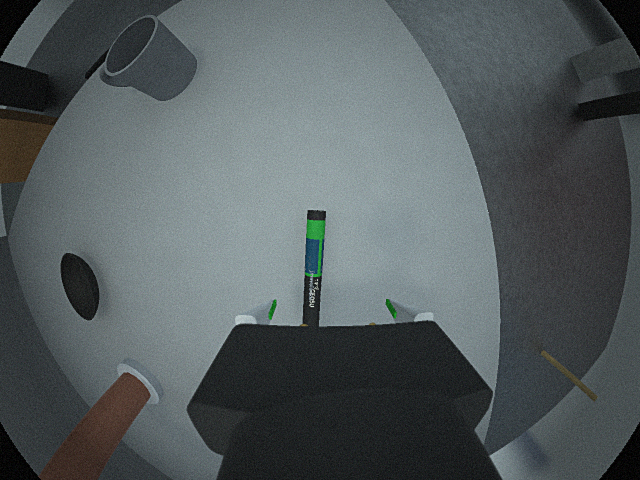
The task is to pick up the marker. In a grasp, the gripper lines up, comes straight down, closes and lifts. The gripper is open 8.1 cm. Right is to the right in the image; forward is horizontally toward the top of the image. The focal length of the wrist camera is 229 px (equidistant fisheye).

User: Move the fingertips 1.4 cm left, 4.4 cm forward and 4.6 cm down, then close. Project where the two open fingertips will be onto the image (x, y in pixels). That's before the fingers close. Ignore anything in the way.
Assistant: [268, 233] and [360, 233]

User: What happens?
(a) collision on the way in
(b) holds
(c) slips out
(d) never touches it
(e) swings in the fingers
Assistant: b

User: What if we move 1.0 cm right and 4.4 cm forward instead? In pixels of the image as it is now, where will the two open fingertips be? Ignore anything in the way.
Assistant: [288, 243] and [404, 244]

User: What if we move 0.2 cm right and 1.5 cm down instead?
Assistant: [281, 293] and [382, 293]

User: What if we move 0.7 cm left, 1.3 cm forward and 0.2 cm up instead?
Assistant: [265, 286] and [379, 286]

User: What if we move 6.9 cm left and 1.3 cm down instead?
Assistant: [201, 290] and [294, 295]
